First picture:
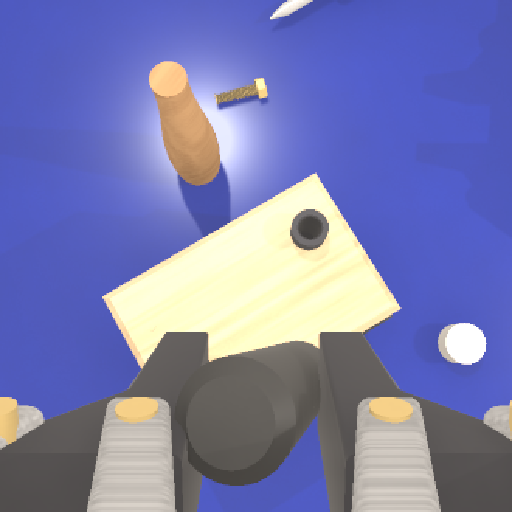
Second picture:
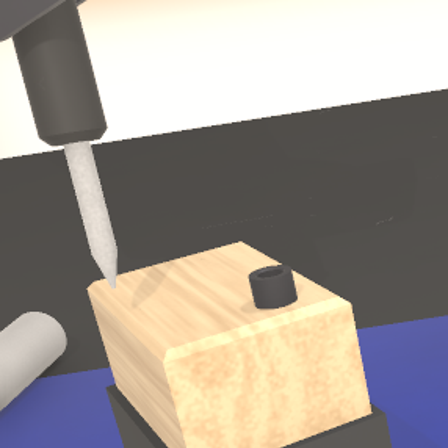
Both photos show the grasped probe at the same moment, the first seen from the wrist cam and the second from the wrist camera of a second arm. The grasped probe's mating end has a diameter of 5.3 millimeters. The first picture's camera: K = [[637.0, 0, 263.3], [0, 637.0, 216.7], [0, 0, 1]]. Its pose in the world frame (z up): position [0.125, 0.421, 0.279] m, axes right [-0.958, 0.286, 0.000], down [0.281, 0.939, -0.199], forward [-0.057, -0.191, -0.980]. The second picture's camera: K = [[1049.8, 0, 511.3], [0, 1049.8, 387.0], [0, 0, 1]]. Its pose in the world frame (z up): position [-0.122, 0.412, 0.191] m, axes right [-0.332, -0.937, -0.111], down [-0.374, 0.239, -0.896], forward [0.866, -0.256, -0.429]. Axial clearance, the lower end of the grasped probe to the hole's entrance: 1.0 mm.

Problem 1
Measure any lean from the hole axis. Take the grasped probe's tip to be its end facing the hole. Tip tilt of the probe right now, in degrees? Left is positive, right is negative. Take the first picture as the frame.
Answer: -11°

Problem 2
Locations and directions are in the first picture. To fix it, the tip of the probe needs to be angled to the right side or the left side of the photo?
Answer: It needs to be angled to the left side.

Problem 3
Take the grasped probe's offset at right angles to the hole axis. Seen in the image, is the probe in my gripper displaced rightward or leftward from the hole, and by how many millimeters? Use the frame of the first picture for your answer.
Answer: Rightward, 0.8 mm

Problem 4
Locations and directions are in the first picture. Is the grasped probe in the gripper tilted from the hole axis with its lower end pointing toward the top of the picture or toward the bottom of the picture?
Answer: Up

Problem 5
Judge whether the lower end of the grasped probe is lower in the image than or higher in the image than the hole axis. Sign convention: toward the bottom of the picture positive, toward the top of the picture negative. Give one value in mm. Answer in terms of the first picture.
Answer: 34.1

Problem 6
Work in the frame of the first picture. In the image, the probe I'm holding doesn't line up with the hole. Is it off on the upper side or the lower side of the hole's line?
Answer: lower
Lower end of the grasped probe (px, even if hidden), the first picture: (316, 365)
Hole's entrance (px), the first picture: (310, 227)
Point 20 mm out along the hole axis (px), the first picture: (316, 211)
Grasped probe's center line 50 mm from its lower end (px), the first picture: (284, 386)
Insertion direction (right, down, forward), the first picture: [0.00, 0.20, 0.98]
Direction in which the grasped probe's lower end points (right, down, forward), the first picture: [0.18, 0.16, 0.97]
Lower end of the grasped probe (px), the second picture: (114, 288)
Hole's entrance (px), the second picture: (269, 272)
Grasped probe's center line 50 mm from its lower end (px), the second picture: (52, 51)
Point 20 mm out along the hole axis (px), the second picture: (250, 183)
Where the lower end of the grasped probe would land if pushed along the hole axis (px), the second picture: (115, 292)
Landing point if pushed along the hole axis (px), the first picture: (315, 365)
